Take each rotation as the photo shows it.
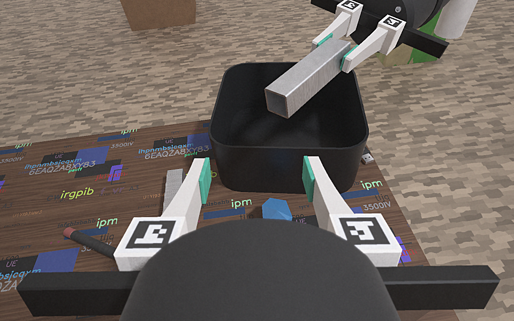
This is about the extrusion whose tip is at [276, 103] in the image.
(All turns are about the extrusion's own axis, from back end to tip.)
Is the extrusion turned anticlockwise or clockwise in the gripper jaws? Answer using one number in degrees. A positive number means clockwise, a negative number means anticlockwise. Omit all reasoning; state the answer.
-13
